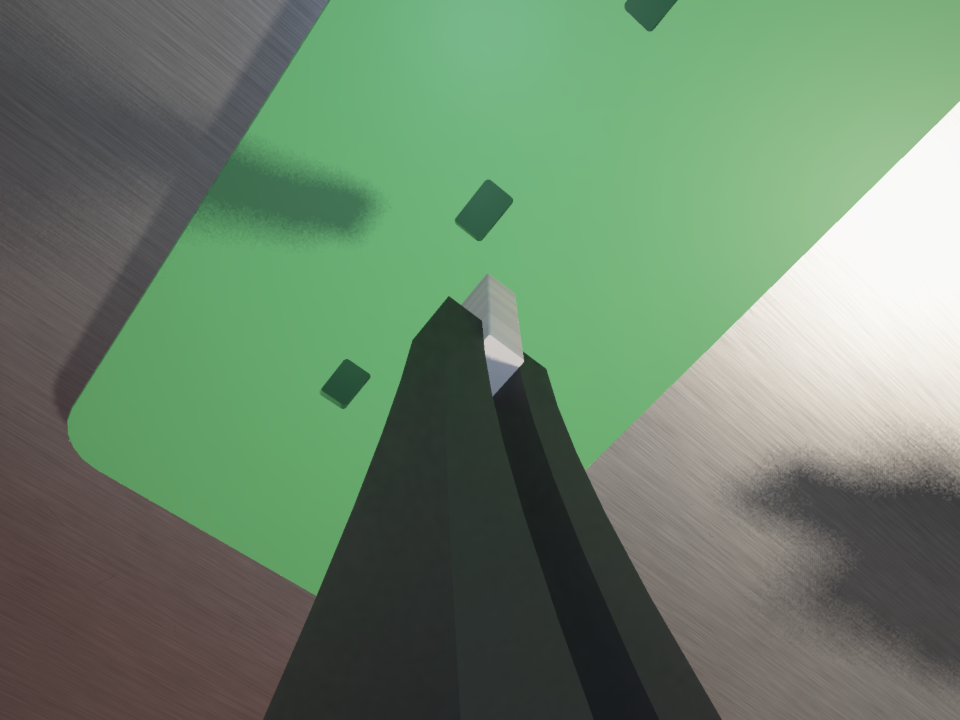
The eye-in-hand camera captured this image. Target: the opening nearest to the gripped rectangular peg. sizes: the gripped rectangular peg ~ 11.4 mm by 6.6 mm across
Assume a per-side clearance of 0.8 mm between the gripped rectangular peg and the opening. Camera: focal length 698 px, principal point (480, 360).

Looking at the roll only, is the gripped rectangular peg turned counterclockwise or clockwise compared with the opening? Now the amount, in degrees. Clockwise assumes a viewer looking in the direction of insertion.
0.0°
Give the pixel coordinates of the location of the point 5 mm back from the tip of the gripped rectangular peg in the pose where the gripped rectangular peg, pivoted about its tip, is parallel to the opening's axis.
(482, 316)
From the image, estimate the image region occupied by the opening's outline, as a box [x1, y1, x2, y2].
[452, 177, 515, 243]
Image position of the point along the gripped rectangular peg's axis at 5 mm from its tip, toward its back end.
(482, 316)
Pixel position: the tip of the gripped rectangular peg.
(482, 306)
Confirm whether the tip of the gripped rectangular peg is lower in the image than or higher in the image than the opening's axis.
Lower
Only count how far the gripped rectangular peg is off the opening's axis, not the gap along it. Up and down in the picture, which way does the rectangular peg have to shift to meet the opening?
Up
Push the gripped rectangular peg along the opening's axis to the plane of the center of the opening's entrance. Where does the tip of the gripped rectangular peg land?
(481, 248)
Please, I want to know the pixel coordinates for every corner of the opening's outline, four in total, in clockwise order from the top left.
(487, 177), (515, 200), (480, 243), (452, 221)
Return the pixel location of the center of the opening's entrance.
(483, 210)
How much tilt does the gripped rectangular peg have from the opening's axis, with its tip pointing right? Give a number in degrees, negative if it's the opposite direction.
0.1
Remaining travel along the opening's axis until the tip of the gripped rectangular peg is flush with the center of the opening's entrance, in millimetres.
Hard to tell from nearly end-on: probably 34 to 51 mm. A side view would settle it.
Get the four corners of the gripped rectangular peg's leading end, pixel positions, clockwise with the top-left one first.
(487, 272), (515, 294), (476, 339), (449, 318)
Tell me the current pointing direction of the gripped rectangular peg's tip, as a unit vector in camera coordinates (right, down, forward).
[0.00, -0.41, 0.91]
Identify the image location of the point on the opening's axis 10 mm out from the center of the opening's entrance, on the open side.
(483, 220)
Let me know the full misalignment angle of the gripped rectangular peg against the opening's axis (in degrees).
0.1°
